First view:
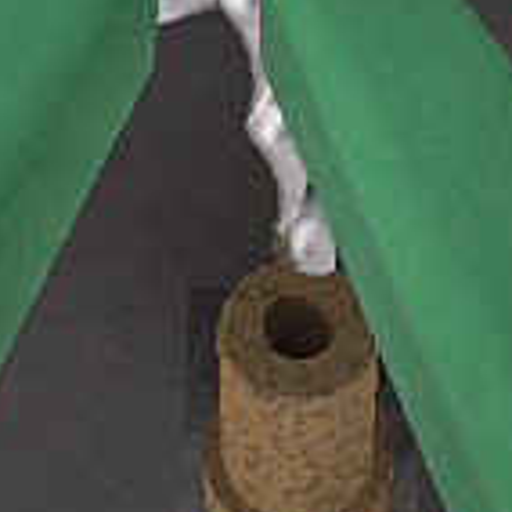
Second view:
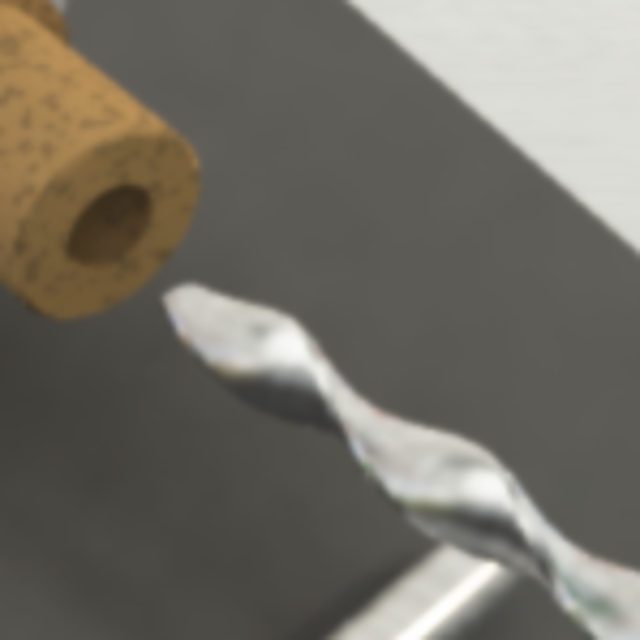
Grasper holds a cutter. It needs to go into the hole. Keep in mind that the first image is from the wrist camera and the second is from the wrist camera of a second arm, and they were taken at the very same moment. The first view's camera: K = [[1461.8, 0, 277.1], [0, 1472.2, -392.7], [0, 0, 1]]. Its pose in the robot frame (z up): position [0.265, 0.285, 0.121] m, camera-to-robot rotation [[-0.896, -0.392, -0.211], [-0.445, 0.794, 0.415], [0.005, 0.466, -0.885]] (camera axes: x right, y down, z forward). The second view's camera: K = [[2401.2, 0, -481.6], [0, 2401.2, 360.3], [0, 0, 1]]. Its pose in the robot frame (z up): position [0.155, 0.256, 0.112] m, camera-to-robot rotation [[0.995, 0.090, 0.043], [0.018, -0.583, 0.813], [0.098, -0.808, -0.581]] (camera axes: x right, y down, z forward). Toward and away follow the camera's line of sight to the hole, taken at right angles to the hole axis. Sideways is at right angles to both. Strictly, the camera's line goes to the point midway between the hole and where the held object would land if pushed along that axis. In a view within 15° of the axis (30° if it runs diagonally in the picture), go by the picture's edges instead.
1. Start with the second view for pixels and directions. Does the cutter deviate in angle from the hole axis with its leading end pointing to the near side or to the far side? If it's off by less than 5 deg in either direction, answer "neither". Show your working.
Leading end at (187, 304)
30 mm back along its center line: (547, 556)
If it were straight, that would be at (497, 575)
The difference has a component of 26.3 px to the far side
At about 7.76 px/mm, that's 26.3 / 7.76 = 3.4 mm
Its rear end leans asin(3.4 / 30) = 7° that way, so its leading end points to the near side
=> Near side

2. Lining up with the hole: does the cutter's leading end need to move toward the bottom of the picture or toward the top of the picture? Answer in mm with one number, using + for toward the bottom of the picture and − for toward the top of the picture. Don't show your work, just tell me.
-0.5

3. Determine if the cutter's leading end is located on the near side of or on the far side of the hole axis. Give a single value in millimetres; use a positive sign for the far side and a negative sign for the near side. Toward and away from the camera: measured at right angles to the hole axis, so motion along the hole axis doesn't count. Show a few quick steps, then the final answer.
The second view: leading end at (187, 304), hole at (109, 228)
The first view: leading end at (306, 259), hole at (298, 325)
Let g be the gap along the axis, d the offset away from the second view's camera, and s the offset downward in the second view
s ≈ 0.5 mm
In the second view it looks 7.4 mm out along the axis: 0.79 g + 0.61 d = 7.4
In the first view it looks 0.7 mm across the axis (right is positive): -0.79 d + 0.61 s = 0.7
Solving: g = 9.8 mm, d = -0.5 mm
=> -0.5

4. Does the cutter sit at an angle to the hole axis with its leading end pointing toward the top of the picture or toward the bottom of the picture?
Down
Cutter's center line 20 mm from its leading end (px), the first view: (276, 112)
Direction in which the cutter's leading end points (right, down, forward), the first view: [0.15, 0.87, 0.46]
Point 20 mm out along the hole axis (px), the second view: (291, 386)
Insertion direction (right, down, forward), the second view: [-0.43, -0.56, 0.71]
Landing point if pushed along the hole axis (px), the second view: (102, 230)
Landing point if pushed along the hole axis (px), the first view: (305, 325)
